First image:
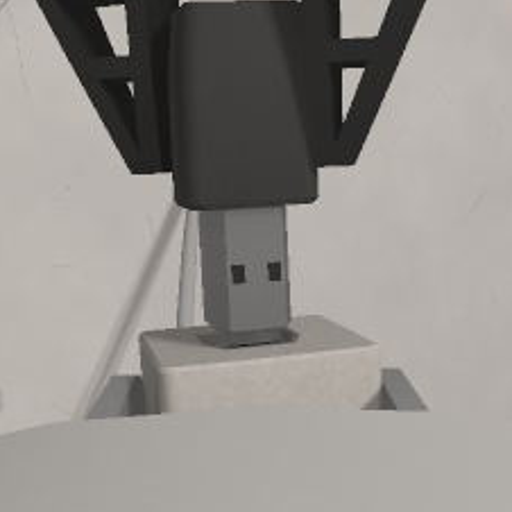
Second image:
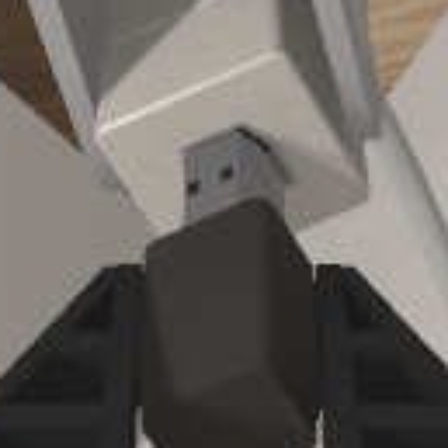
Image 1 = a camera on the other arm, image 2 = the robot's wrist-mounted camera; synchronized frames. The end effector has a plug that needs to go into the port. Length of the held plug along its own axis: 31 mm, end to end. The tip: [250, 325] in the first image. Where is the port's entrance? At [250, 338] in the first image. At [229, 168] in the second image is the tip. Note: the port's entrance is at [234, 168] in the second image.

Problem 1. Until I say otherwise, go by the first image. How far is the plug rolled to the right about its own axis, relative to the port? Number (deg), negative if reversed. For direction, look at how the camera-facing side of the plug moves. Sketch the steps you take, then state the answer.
Across its tip, its midline runs from [211, 328] to [289, 321]
Matched to the port, that would run from [210, 328] to [289, 321]
So it's rolled about 1° to the right
Answer: 1
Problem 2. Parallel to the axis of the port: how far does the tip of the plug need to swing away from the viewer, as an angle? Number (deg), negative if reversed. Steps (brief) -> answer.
Tip at [250, 325]
30 mm back along its center line: [236, 21]
If it were straight, that would be at [233, 22]
The difference has a component of 1.0 px toward the viewer
At about 1.63 px/mm, that's 1.0 / 1.63 = 0.6 mm
Its tail end leans asin(0.6 / 30) = 1° that way, so its tip points away from the viewer
Answer: -1
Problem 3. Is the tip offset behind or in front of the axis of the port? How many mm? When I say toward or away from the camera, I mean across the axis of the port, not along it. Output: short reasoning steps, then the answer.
The first image: tip at [250, 325], port at [250, 338]
The second image: tip at [229, 168], port at [234, 168]
Let g be the gap along the axis, d the offset away from the first image's camera, and s the offset to the right in the first image
s ≈ 0.1 mm
In the first image it looks 1.3 mm out along the axis: 0.98 g + 0.19 d = 1.3
In the second image it looks -0.1 mm out along the axis: 0.64 g + 0.74 d + 0.19 s = -0.1
Solving: g = 1.6 mm, d = -1.6 mm
Answer: 1.6 mm in front
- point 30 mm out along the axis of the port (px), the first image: [233, 40]
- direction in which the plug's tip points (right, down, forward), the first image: [0.05, 1.00, 0.05]
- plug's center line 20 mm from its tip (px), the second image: [229, 325]
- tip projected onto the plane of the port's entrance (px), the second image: [228, 156]
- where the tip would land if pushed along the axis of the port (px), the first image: [251, 341]
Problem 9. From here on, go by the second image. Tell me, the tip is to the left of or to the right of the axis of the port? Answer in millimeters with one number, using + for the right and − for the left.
-0.5
